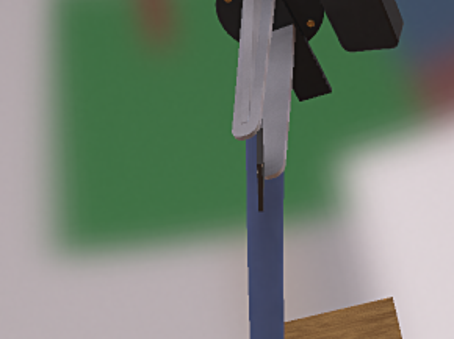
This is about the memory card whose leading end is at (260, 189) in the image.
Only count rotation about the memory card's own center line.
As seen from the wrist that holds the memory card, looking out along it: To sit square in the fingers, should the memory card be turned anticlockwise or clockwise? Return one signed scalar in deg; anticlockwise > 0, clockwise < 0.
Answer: -24
